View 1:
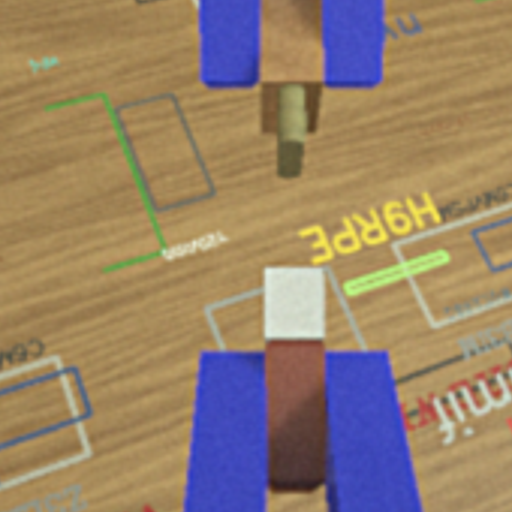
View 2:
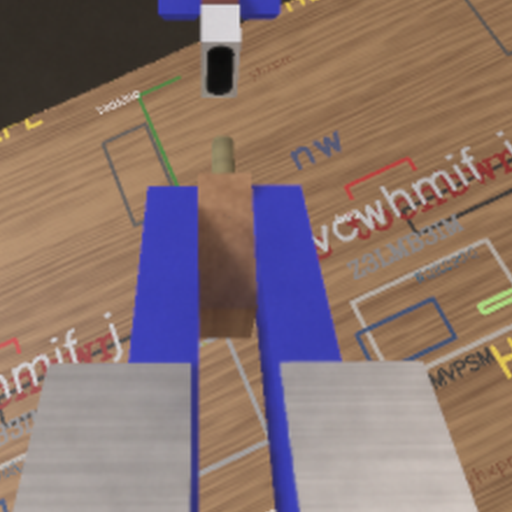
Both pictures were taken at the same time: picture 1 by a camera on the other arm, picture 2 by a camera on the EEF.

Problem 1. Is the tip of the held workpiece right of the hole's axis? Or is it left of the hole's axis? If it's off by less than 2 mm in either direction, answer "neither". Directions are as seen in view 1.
neither
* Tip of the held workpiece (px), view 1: (290, 160)
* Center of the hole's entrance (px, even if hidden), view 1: (291, 286)
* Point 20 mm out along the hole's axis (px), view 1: (290, 172)
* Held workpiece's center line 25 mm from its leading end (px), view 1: (289, 31)
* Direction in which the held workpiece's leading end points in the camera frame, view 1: [0.00, 0.95, -0.30]
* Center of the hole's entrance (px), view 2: (219, 71)
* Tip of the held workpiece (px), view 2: (222, 155)
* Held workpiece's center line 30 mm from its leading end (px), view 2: (225, 292)
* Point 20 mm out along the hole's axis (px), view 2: (221, 146)
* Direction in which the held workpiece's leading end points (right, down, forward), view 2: [-0.01, -0.85, 0.53]
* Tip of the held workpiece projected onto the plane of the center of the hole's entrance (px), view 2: (219, 71)
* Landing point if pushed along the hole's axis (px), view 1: (291, 286)
